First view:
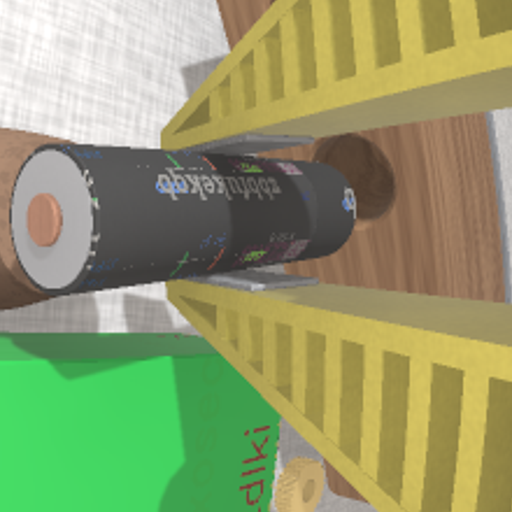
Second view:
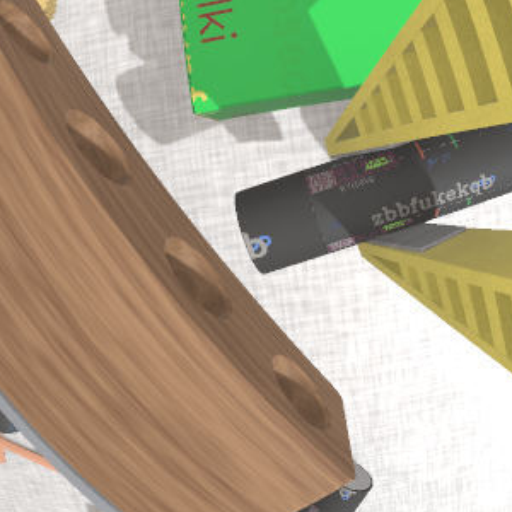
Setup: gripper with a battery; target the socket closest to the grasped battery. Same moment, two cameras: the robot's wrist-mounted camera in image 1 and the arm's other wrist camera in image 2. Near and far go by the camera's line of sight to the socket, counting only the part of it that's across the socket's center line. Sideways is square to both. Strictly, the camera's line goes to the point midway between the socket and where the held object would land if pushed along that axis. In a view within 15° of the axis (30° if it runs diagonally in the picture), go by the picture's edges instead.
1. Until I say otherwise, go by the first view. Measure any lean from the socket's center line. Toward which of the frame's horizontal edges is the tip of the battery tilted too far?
Toward the bottom edge
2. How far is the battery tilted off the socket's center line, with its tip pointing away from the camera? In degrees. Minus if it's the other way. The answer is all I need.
11
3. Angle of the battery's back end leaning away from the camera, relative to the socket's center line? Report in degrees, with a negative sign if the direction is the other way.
-11
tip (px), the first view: (314,210)
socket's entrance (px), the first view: (348,182)
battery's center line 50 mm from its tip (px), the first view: (152,215)
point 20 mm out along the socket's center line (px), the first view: (309,211)
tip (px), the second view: (249,233)
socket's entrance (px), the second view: (199,277)
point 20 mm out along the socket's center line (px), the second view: (260,228)
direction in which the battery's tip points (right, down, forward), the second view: [-0.95, 0.31, -0.02]
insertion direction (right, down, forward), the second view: [-0.79, 0.61, 0.01]
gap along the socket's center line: 17.0 mm
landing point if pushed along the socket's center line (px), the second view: (197,274)
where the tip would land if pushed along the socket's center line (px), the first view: (347,185)
